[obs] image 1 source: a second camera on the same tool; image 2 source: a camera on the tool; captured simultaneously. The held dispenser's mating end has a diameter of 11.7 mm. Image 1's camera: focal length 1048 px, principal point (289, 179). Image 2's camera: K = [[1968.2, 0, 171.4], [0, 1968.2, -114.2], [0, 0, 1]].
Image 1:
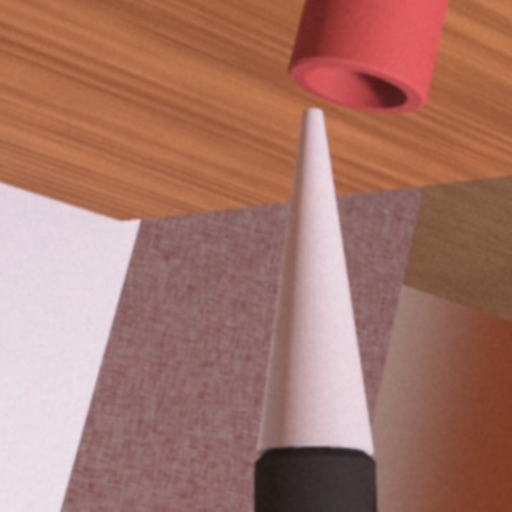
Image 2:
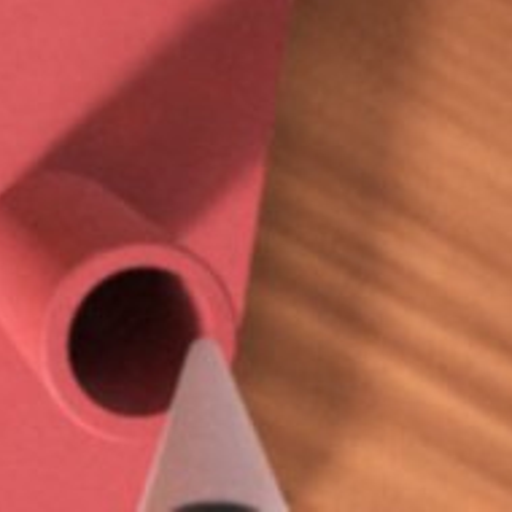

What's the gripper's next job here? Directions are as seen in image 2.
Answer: Tilt the held dispenser's rear end 13.3° right and 8.7° up in the image, pivoting on its tip. Shift the held dispenser 4.2 mm left. Then push it straight in.
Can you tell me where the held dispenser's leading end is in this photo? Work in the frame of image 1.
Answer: (312, 112)
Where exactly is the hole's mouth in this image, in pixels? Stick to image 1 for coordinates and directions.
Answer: (355, 88)
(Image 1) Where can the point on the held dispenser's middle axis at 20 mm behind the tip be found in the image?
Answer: (313, 283)
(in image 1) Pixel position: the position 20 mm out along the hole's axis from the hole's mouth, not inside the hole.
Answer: (315, 258)
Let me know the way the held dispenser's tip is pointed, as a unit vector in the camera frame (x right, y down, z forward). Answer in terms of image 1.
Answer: [0.00, -0.93, 0.37]
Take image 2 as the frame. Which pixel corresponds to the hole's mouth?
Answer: (141, 341)
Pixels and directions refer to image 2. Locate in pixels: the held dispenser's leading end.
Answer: (205, 352)
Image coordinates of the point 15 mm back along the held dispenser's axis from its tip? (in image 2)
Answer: (208, 433)
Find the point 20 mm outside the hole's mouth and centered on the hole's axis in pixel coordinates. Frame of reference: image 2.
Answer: (204, 404)
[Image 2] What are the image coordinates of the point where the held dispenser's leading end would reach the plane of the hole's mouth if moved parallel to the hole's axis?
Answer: (192, 341)
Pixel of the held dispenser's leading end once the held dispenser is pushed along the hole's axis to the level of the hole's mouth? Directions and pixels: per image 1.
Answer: (320, 80)
